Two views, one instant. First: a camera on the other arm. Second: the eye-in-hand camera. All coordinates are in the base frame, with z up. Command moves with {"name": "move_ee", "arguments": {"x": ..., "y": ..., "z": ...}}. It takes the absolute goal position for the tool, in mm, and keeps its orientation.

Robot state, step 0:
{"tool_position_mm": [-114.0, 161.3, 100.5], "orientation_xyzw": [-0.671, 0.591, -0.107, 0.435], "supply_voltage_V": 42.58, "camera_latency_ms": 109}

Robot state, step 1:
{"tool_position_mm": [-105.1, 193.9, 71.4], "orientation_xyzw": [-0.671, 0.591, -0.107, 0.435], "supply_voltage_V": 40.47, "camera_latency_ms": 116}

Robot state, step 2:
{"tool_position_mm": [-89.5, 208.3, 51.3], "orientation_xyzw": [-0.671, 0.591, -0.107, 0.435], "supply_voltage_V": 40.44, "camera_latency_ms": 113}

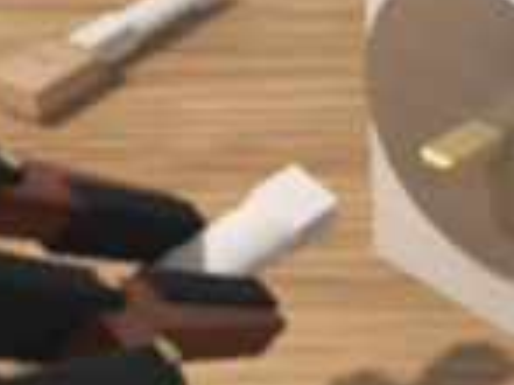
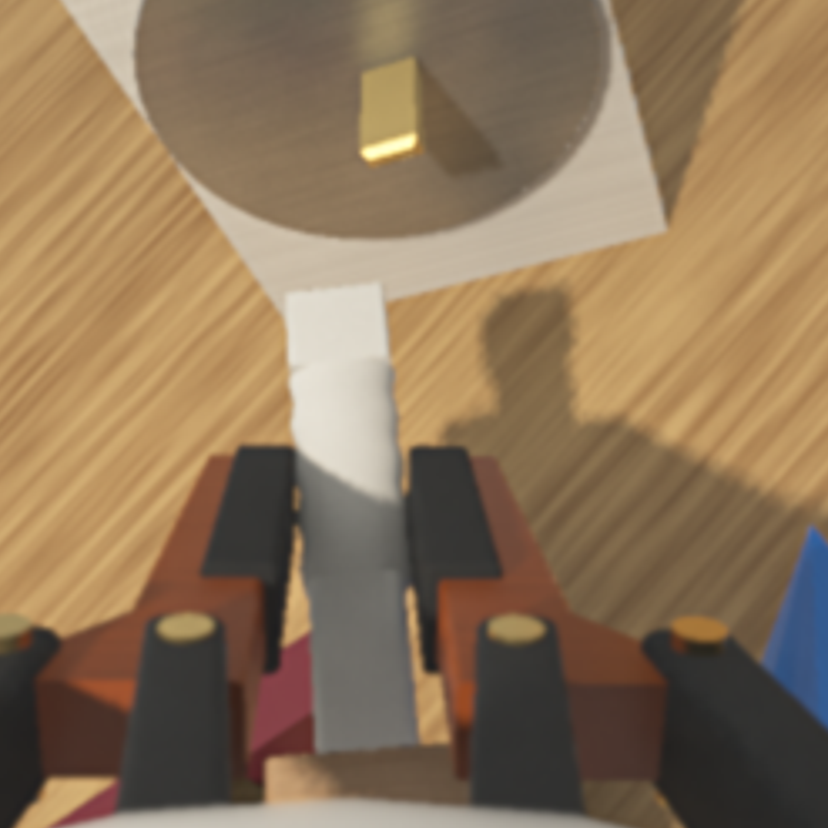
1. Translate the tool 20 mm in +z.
{"name": "move_ee", "arguments": {"x": -89.5, "y": 208.3, "z": 71.3}}
